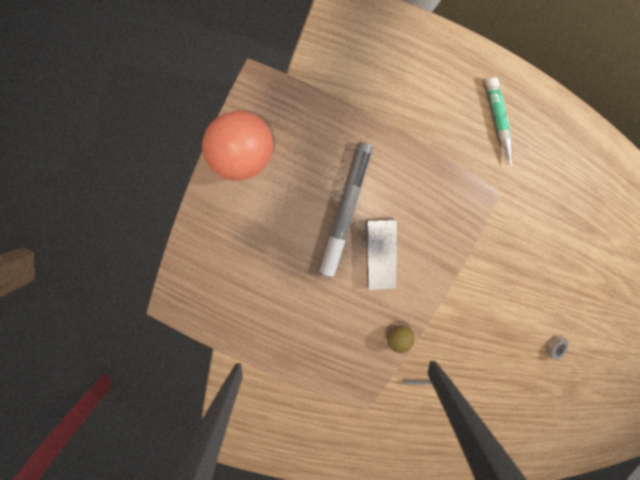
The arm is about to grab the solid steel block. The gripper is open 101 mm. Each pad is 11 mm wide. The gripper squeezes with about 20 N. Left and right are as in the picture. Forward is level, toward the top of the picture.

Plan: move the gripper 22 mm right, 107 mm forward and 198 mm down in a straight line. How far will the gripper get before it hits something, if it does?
About 220 mm
